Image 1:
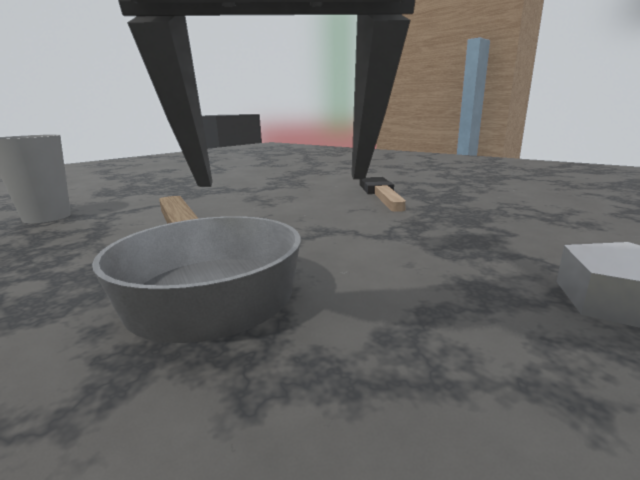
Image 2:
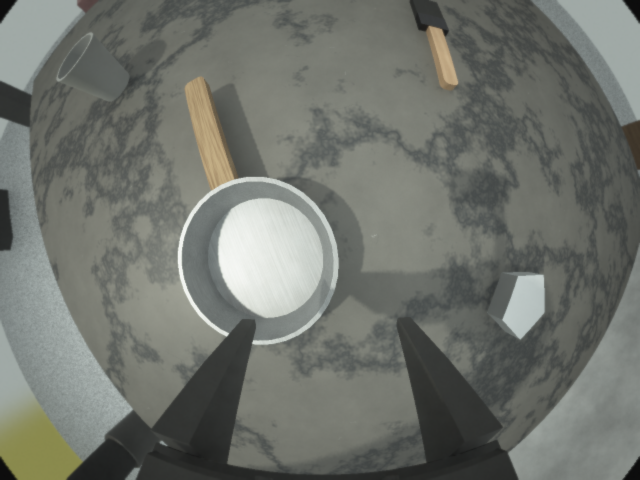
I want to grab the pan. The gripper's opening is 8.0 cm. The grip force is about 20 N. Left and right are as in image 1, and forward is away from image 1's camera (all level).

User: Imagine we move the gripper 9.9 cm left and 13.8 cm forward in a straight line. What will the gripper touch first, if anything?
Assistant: Nothing
